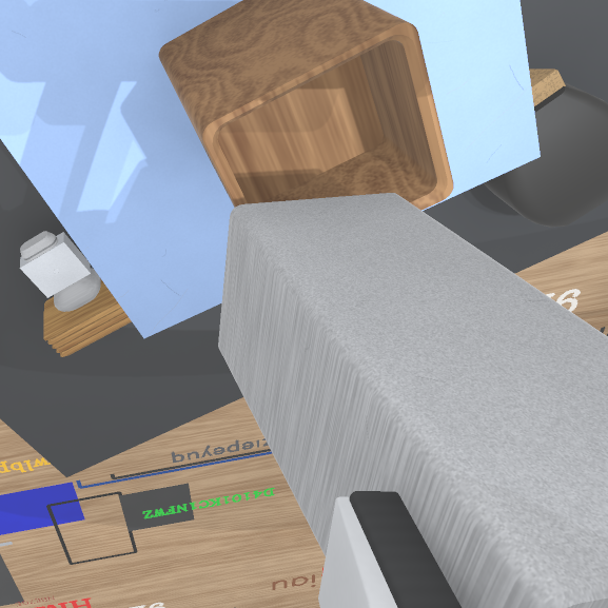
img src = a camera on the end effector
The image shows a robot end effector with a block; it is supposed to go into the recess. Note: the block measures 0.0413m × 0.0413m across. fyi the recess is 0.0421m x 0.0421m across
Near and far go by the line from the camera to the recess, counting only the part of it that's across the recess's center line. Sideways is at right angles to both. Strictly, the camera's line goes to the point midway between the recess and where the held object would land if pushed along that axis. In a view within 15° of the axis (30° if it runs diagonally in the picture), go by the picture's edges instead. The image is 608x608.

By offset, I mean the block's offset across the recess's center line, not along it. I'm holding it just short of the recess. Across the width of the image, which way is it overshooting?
To the left.
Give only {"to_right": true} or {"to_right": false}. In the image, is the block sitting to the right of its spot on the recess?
{"to_right": false}
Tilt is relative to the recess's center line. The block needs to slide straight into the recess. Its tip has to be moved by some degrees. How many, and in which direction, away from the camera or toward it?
2 degrees, toward the camera.
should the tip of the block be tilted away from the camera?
no
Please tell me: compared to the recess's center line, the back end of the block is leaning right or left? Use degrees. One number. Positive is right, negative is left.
7
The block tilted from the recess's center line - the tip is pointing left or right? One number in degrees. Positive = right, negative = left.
-7
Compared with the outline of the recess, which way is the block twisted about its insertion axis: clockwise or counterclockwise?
It's twisted clockwise.
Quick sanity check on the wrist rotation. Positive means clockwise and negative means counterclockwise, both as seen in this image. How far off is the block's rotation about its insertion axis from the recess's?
29°
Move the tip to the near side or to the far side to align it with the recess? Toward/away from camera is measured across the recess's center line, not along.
Near side
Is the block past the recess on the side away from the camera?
Yes
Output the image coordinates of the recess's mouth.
(334, 164)
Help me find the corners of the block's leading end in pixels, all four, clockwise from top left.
(232, 206), (396, 193), (365, 332), (219, 348)
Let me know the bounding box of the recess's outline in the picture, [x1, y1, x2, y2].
[214, 36, 443, 267]
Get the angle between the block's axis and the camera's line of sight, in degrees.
41°
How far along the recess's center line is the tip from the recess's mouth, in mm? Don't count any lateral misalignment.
5 mm
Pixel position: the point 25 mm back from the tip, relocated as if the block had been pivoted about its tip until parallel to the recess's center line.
(347, 347)
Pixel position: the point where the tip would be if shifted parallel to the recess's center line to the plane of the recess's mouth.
(296, 261)
